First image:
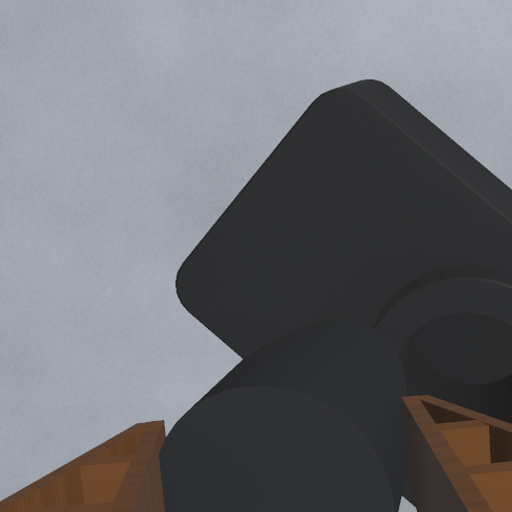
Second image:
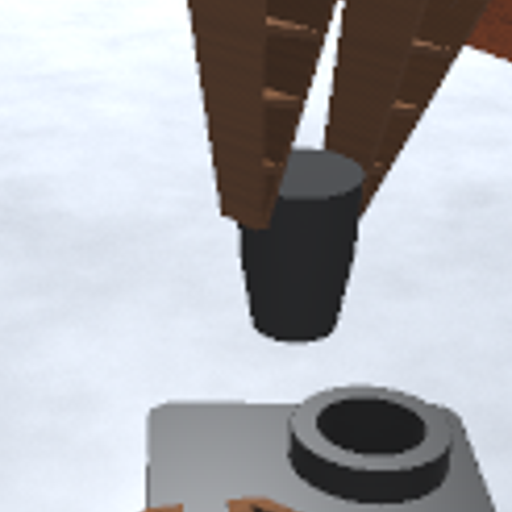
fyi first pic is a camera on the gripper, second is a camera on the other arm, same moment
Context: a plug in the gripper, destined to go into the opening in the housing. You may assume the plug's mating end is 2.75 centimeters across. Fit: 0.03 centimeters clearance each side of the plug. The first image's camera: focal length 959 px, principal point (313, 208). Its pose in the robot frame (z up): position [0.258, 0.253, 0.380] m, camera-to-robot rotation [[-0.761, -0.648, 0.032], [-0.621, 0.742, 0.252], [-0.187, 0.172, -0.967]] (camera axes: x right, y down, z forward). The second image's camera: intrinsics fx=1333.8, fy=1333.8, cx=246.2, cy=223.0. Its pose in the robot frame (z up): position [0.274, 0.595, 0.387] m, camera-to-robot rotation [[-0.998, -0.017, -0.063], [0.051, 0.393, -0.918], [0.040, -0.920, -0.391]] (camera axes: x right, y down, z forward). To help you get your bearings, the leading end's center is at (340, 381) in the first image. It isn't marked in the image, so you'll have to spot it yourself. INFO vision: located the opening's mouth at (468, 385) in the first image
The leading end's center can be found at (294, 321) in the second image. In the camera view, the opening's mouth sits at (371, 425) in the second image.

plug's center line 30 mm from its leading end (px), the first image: (291, 468)
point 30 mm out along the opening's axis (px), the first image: (462, 453)
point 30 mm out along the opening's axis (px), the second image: (380, 320)
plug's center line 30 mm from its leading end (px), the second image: (298, 209)
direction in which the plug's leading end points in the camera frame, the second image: [-0.02, 0.90, 0.43]
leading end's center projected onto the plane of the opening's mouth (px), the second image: (287, 432)
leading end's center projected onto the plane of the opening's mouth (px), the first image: (366, 323)
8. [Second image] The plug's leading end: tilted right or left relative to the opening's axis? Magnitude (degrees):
right, 1 deg
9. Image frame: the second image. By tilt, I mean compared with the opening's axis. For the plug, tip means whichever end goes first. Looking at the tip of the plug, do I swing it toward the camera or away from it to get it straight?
Toward
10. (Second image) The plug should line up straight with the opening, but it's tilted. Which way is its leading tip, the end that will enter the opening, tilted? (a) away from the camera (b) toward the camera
a
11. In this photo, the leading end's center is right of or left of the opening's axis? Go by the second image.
left
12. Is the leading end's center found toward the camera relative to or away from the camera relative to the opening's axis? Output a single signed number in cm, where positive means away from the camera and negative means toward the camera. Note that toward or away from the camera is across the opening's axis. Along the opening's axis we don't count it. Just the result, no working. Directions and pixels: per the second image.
-0.68
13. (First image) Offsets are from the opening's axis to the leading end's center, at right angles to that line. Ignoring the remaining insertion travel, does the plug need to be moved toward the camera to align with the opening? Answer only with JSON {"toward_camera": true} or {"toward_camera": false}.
{"toward_camera": false}
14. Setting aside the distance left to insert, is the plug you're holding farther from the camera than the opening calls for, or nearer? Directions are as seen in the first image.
Nearer
